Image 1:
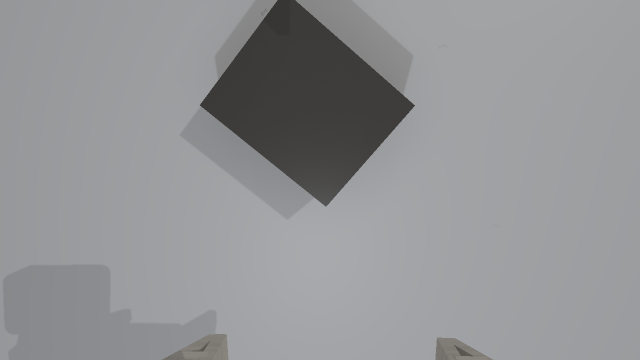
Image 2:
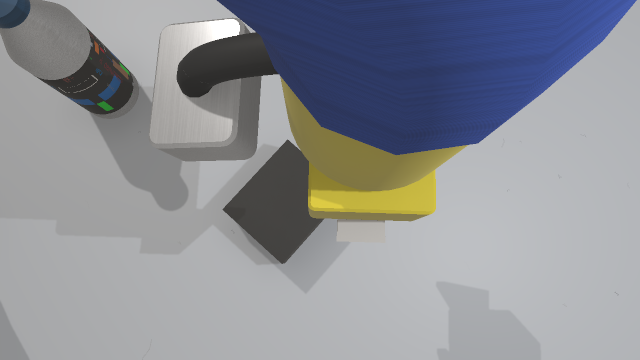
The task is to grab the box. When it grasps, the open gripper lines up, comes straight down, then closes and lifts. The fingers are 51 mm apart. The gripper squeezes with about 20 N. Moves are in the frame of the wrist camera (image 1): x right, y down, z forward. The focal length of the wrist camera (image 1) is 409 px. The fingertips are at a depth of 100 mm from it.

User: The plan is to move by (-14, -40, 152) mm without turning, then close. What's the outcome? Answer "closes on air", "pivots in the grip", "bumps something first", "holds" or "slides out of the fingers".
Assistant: bumps something first

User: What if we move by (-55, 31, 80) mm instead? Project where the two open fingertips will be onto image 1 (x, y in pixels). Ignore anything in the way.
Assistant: (143, 342) and (258, 344)

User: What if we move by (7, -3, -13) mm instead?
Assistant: (248, 355) and (487, 359)

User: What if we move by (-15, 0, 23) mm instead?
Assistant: (195, 316) and (364, 319)

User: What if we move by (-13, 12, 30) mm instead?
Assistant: (206, 345) and (366, 348)

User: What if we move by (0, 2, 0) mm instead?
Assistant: (227, 353) and (435, 357)

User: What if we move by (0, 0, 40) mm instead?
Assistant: (253, 300) and (402, 302)
